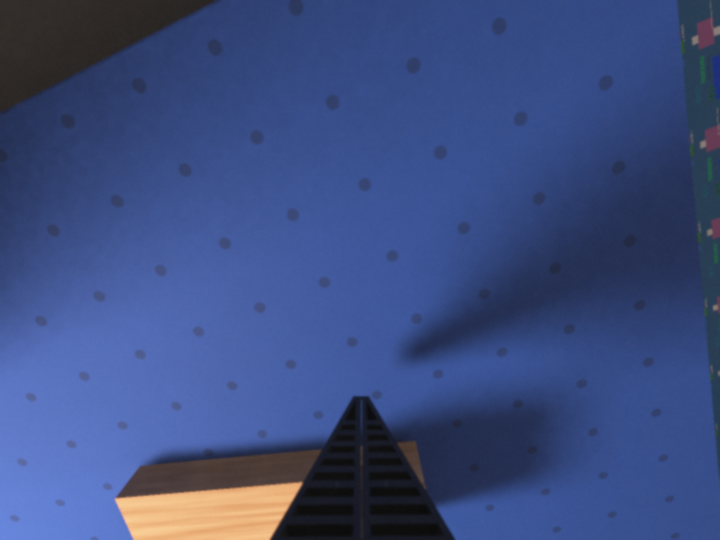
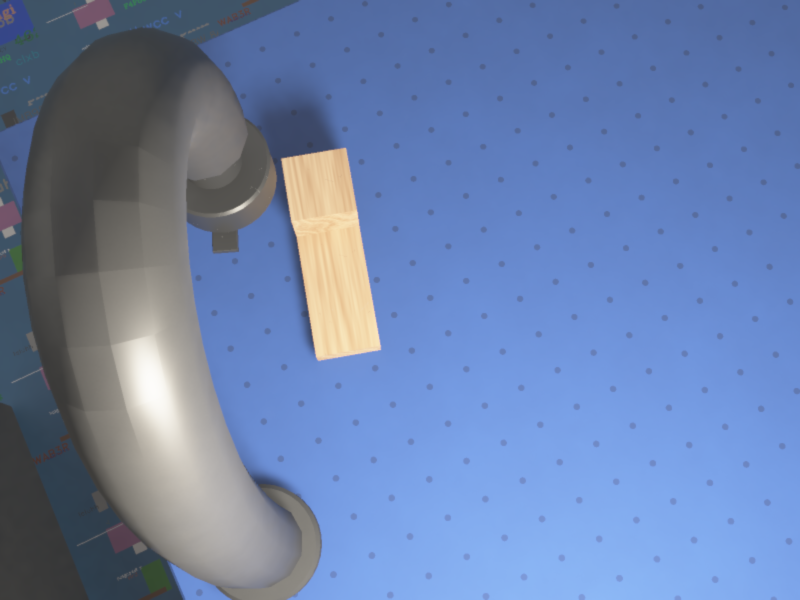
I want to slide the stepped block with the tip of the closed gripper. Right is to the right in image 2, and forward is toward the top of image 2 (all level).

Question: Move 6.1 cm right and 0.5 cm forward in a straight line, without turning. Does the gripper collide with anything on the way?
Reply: Yes.
